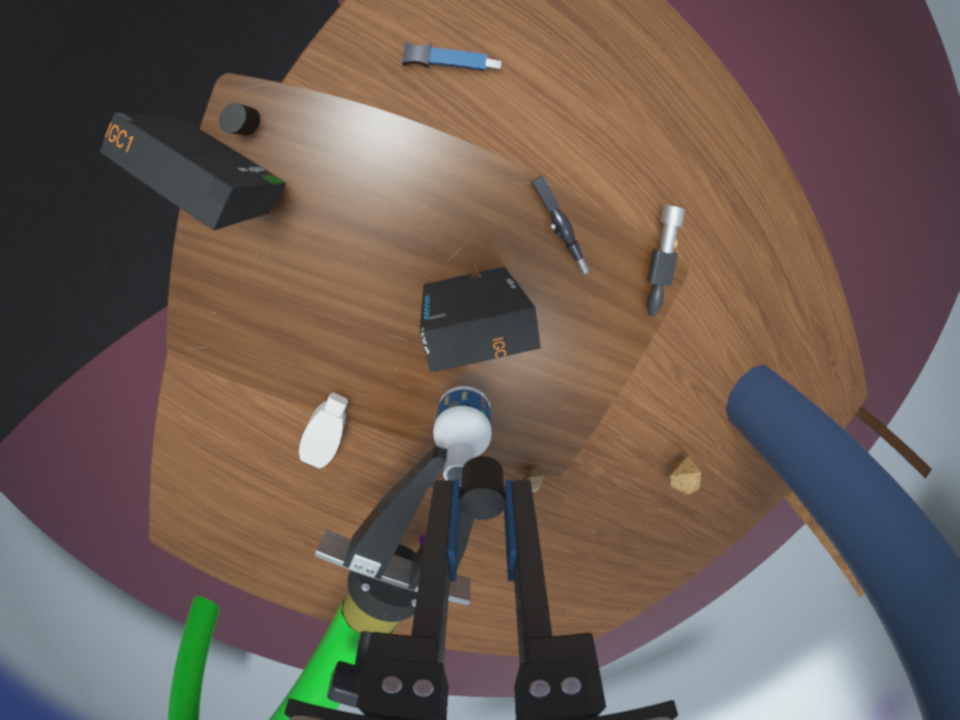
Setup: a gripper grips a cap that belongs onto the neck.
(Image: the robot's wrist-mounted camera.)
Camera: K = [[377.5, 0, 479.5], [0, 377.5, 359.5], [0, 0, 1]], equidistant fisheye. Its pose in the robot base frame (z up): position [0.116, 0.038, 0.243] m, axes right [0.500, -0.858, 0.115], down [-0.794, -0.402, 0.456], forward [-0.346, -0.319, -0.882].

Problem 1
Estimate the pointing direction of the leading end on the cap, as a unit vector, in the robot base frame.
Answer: [0.00, -0.14, -0.99]
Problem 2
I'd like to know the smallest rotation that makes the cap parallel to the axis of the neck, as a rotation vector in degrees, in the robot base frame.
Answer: [0, 0, 0]
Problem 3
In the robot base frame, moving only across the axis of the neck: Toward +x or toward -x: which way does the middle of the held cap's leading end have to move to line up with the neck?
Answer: -x
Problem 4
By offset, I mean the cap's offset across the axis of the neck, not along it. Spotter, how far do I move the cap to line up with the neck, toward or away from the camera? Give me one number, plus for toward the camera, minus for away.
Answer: -10.2 mm
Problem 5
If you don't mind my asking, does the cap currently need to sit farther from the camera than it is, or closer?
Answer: farther
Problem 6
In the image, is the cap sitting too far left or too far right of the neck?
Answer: Right
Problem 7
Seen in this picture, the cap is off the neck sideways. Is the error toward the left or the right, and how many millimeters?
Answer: Toward the right, 11.1 mm
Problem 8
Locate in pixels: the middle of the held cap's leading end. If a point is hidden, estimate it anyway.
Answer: [482, 471]
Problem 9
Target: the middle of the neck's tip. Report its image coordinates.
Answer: [458, 475]
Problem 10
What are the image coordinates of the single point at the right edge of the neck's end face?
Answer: [474, 476]
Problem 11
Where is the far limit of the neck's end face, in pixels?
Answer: [458, 486]
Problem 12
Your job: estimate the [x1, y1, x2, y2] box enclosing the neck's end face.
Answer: [443, 464, 474, 486]
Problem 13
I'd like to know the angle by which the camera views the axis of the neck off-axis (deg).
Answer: 41 deg
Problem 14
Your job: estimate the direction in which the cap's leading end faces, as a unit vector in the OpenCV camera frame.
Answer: [0.01, -0.40, 0.92]
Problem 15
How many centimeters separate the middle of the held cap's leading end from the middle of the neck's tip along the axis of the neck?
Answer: 0.82 cm
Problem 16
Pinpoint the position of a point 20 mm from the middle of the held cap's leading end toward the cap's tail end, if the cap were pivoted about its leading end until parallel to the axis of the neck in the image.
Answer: [482, 502]
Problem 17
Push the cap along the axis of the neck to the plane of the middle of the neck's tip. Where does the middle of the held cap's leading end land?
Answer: [482, 460]
